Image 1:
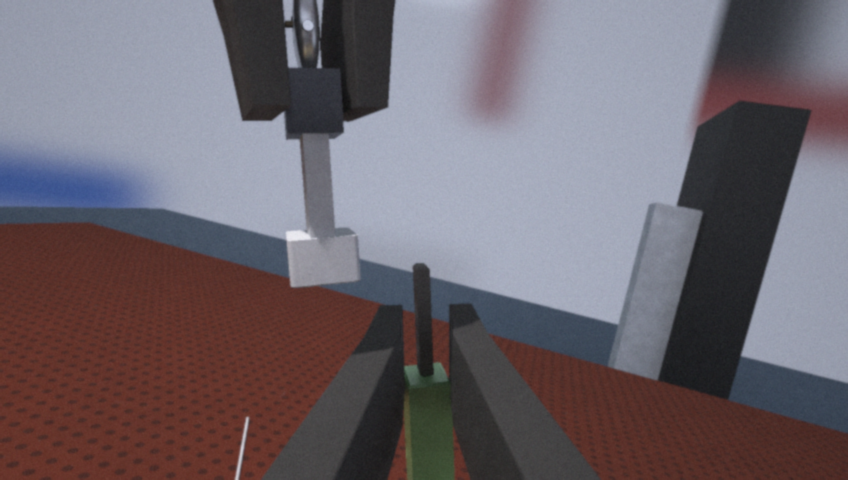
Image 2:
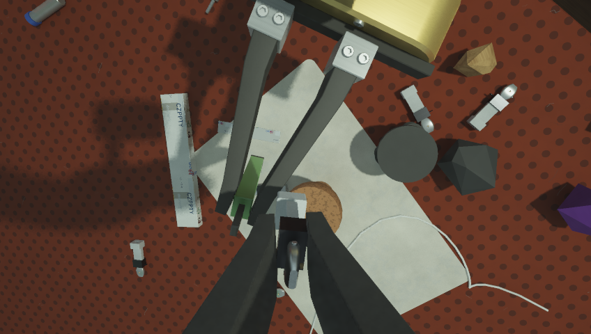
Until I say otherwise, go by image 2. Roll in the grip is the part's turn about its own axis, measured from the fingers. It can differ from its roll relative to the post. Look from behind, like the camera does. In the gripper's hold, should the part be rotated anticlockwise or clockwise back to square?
It should be rotated anticlockwise by 9 degrees.
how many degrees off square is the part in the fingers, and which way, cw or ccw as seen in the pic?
9° cw
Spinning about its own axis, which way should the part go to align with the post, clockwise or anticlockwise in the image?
It should go clockwise.
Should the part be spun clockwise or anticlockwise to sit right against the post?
clockwise
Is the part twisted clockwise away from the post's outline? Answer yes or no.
No
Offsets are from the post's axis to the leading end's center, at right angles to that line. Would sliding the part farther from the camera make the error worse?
No
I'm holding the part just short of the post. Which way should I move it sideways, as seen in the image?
Left.
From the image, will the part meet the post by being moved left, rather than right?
Yes
